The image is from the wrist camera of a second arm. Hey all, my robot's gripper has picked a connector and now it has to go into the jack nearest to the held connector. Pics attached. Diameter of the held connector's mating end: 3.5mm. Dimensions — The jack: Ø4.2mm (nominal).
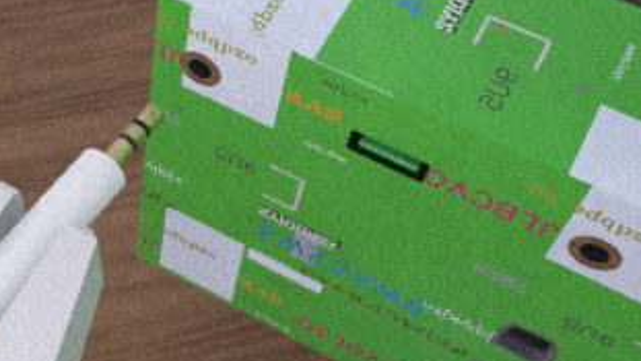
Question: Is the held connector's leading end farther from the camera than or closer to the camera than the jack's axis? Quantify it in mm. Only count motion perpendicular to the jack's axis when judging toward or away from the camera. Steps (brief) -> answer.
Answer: Leading end at (157, 110), jack at (200, 68)
Gap along the axis ≈ 9.4 mm
Pushed straight in, it lands at (186, 69)
Its miss has a component of 8.7 px farther from the camera
Scale that way ≈ 3.58 px/mm
Offset = 8.7 / 3.58 = 2.4 mm
Answer: Farther, 2.4 mm
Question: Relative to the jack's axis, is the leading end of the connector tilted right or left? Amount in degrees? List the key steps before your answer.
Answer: Leading end at (157, 110)
30 mm back along its center line: (39, 239)
If it were straight, that would be at (57, 252)
The difference has a component of 22.2 px left
At about 6.81 px/mm, that's 22.2 / 6.81 = 3.3 mm
Its rear end leans asin(3.3 / 30) = 6° that way, so its leading end points right
Answer: Right, 6 degrees
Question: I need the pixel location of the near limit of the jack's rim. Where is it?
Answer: (204, 62)
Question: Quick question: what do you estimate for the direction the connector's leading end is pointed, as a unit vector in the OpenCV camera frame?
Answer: [0.61, -0.66, 0.43]
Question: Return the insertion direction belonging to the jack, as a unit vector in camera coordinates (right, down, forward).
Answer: [0.53, -0.72, 0.45]
